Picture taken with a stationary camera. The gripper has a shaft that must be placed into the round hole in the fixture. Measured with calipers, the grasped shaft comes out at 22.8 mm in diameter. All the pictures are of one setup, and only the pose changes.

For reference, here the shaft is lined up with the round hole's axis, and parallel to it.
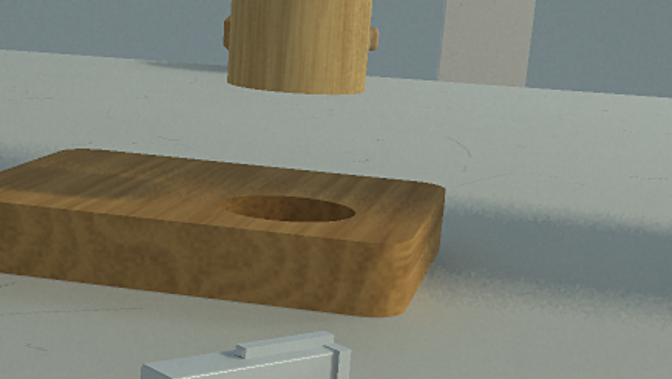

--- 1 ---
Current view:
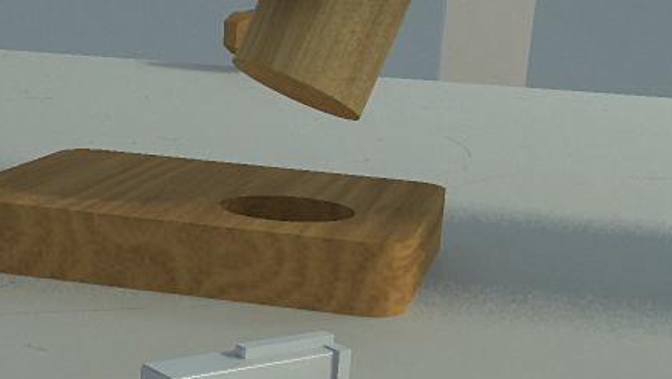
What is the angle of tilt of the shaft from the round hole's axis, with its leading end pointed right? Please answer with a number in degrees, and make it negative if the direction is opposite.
-20
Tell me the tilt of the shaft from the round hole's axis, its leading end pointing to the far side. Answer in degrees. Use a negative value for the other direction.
-14

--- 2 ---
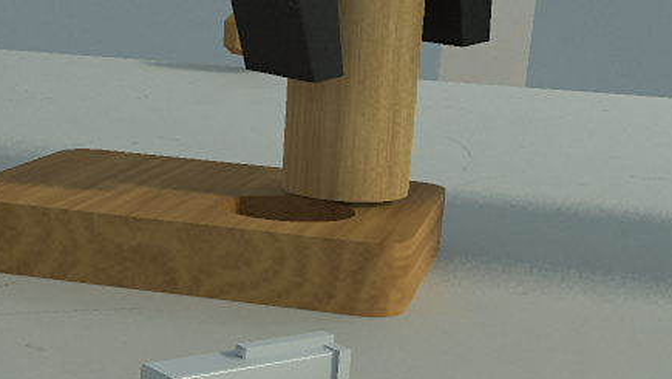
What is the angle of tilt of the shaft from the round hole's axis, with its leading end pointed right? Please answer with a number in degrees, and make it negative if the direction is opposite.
1
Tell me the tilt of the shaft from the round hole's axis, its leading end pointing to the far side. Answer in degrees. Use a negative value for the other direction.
1

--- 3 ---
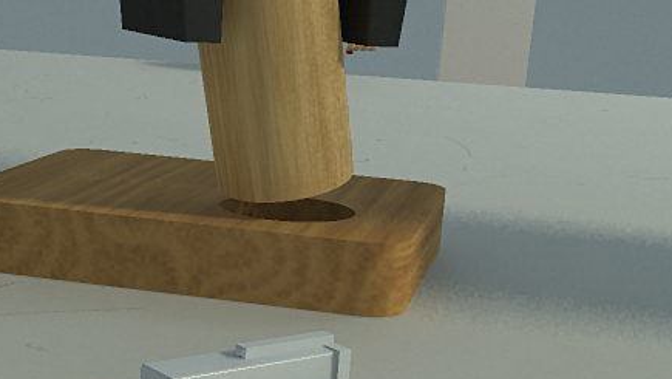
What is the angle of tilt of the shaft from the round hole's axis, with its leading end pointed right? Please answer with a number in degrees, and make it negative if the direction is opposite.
10
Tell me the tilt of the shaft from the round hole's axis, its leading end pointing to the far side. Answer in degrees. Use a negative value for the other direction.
11

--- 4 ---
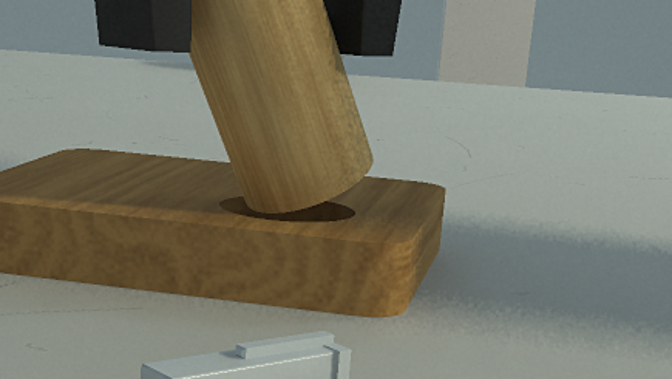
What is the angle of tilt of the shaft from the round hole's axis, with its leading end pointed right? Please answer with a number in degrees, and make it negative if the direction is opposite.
22
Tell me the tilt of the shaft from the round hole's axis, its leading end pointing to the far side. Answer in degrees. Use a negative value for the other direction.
15

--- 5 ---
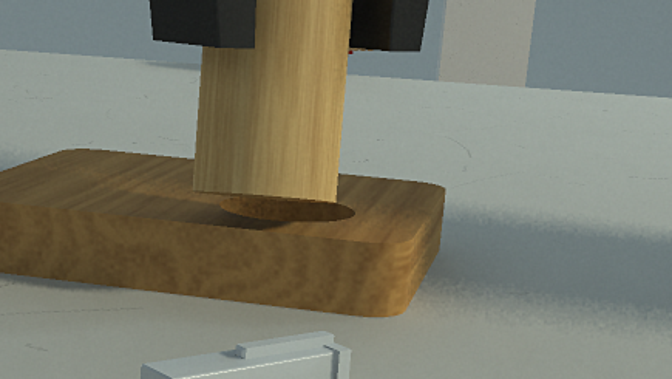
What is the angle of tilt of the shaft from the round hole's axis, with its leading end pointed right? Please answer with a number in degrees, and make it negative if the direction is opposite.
-1
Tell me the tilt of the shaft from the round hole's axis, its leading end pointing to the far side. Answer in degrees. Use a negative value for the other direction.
-12

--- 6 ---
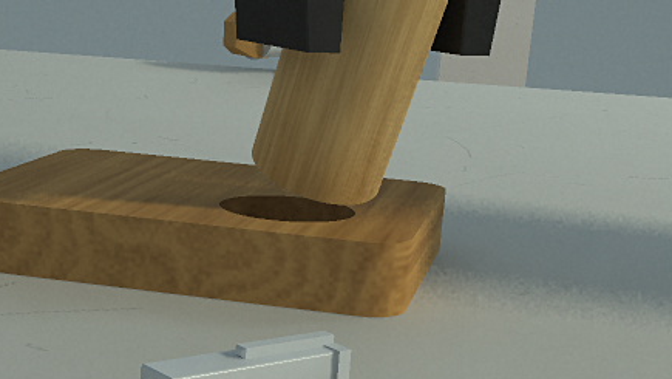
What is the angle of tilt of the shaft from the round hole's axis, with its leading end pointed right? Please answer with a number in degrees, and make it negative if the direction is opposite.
-13
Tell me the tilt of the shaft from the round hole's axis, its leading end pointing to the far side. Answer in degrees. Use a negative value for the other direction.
17

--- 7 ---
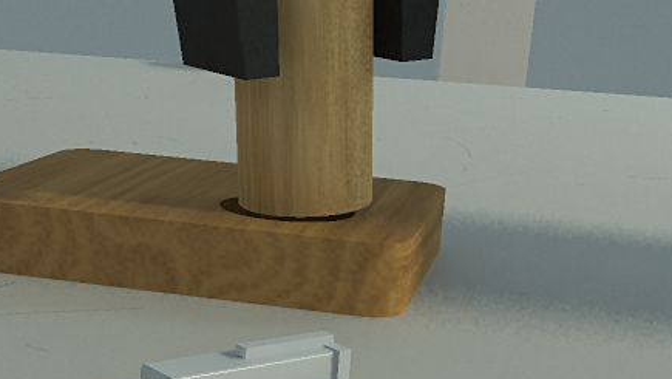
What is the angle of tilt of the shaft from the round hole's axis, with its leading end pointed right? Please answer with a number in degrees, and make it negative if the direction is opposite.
5
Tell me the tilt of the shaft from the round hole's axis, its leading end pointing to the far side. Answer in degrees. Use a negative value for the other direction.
3
